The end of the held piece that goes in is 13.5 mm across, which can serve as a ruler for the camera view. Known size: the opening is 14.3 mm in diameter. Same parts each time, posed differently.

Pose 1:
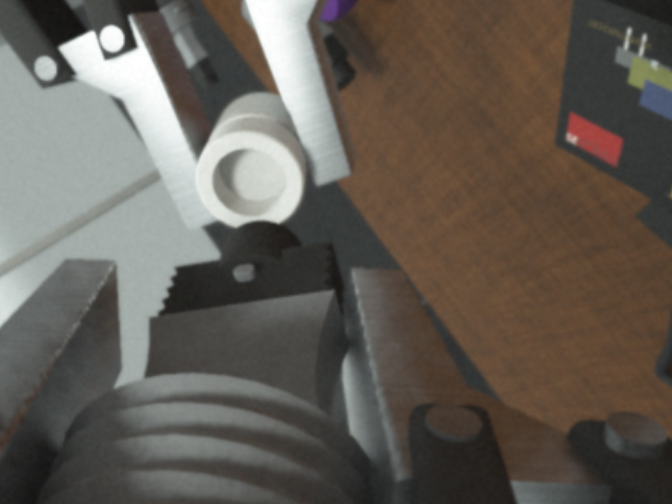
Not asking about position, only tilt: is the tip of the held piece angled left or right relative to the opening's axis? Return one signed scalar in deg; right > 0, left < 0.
-1
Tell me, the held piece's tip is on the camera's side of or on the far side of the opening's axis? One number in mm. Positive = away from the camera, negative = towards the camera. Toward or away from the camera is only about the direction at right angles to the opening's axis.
+1.2
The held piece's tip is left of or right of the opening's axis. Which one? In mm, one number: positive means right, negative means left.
+5.8
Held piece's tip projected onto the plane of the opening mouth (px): (276, 196)
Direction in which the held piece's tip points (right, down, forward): [0.11, -0.54, 0.84]

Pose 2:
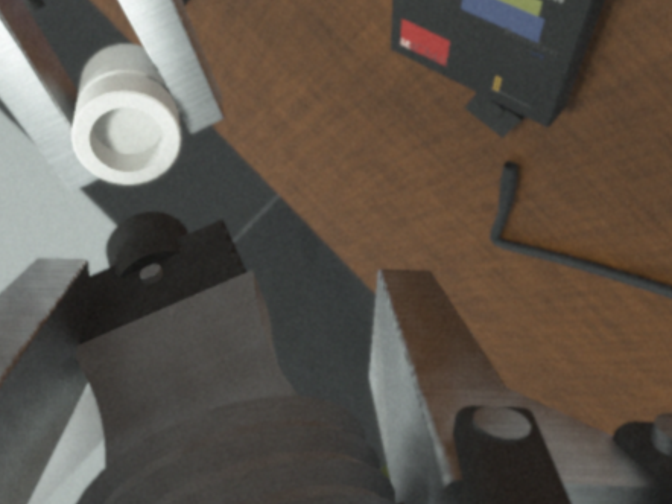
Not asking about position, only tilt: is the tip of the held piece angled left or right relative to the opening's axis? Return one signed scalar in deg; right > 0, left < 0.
-11
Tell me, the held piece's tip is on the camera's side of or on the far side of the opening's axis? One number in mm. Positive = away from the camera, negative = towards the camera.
+1.9
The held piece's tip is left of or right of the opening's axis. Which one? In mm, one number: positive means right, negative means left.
+3.8
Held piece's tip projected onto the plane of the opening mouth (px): (146, 149)
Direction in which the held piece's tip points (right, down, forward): [-0.32, -0.62, 0.72]

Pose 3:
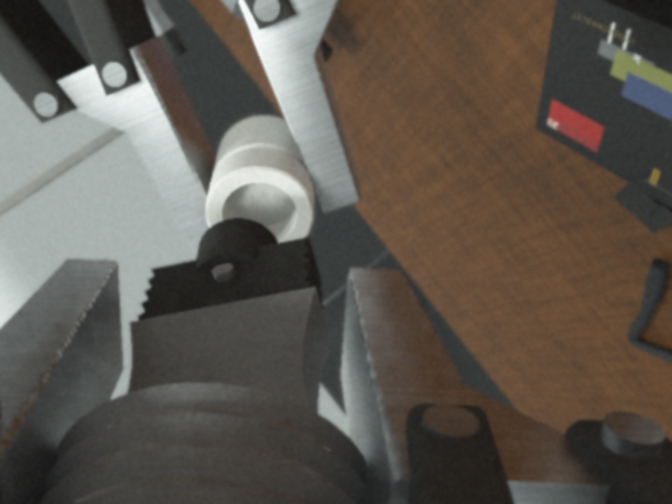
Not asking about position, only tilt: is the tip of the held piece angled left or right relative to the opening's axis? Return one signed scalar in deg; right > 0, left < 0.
-1
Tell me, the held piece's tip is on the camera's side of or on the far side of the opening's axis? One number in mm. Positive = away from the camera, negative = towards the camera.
-4.5
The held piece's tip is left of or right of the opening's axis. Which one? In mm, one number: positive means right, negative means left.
-2.7
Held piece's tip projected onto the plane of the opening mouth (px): (247, 193)
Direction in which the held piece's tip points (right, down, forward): [0.04, -0.56, 0.83]

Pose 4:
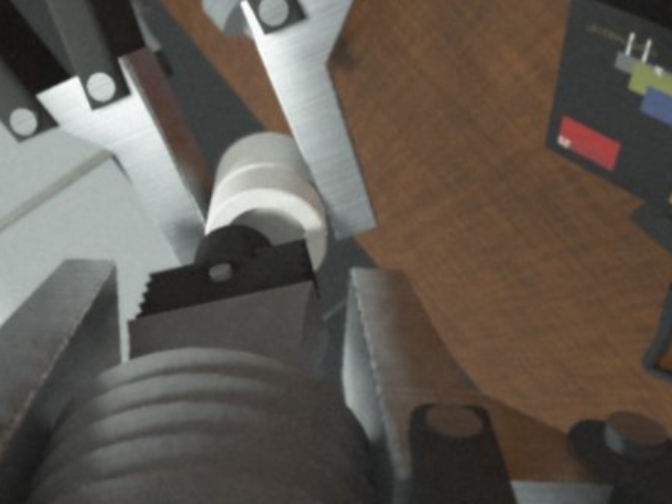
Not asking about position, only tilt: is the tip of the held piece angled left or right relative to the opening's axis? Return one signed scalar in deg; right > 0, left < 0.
0
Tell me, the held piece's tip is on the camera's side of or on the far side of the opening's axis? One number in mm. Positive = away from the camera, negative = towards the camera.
+1.3
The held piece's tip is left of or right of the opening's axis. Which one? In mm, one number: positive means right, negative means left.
-4.7
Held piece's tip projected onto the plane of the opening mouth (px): (237, 247)
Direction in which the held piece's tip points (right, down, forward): [0.03, -0.48, 0.88]

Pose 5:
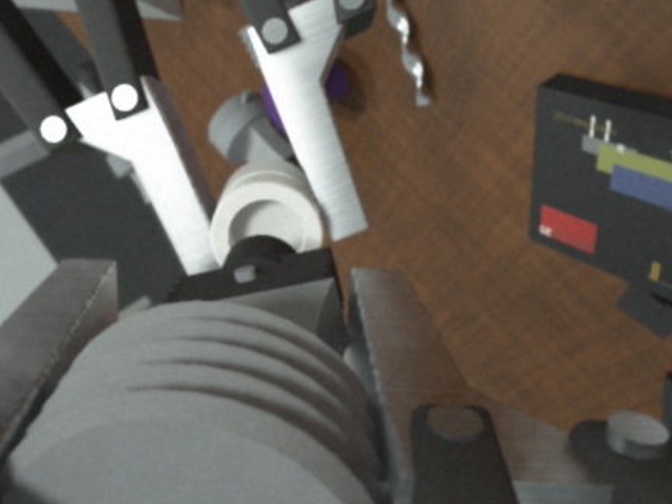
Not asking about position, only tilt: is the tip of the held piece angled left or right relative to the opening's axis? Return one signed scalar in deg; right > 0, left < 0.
+4
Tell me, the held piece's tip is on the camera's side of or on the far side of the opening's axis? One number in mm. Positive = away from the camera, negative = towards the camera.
+2.0
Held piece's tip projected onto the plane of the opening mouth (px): (266, 247)
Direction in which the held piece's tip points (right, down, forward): [0.11, -0.35, 0.93]

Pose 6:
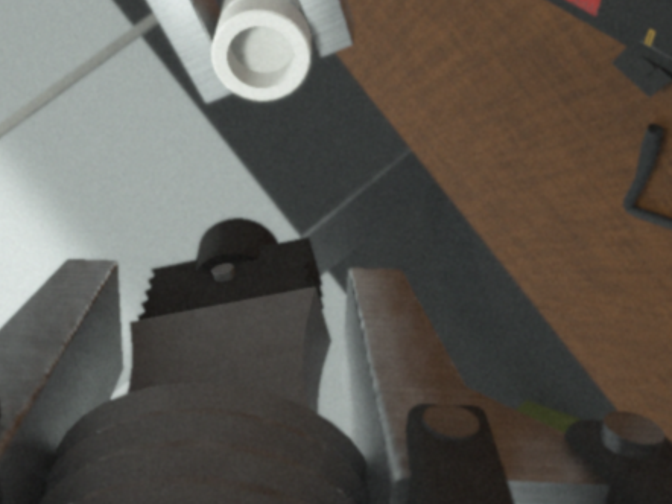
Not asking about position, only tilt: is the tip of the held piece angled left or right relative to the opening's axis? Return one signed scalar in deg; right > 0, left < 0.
-1
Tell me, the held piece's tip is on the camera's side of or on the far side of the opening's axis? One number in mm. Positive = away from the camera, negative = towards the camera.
+9.2
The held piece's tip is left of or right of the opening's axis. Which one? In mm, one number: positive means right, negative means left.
+1.3
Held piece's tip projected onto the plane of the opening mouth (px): (261, 97)
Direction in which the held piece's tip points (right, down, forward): [0.04, -0.56, 0.83]

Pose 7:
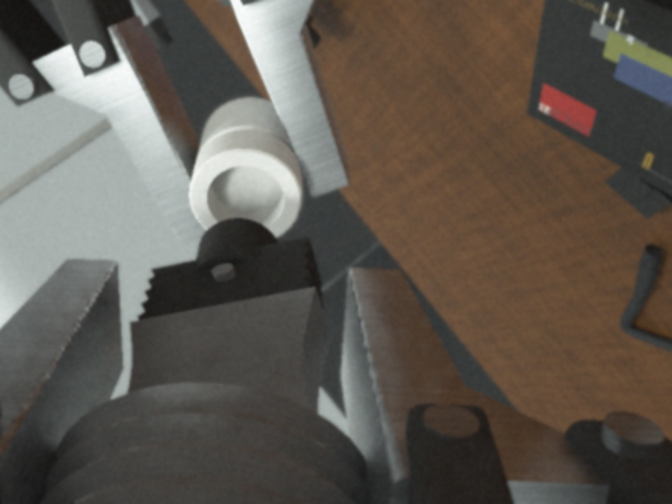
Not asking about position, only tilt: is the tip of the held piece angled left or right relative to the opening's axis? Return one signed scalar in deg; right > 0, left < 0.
0
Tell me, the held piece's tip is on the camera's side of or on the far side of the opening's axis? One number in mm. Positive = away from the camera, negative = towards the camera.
0.0
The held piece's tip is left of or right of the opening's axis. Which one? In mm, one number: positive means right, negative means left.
0.0
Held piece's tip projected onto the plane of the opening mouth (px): (245, 200)
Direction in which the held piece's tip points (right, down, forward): [0.04, -0.56, 0.83]

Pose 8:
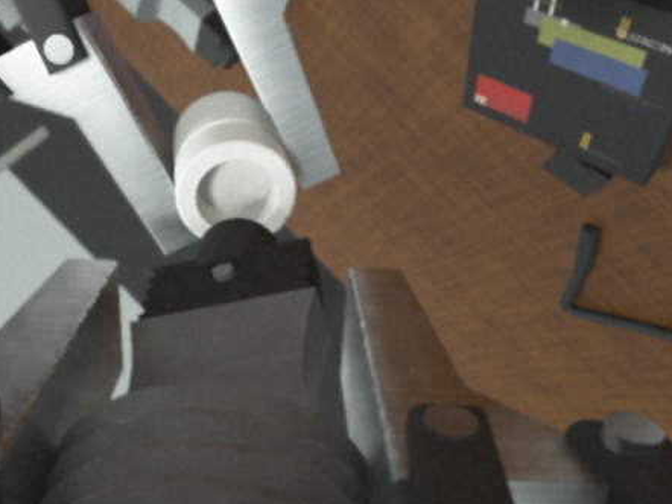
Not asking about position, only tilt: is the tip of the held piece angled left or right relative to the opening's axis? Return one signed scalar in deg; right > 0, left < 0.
+10
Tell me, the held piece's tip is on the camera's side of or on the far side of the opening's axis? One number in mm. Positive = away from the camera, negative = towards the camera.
+5.2
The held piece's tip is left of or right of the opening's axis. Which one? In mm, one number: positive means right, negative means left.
-1.2
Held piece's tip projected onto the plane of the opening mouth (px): (235, 223)
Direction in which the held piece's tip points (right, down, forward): [0.04, -0.56, 0.83]
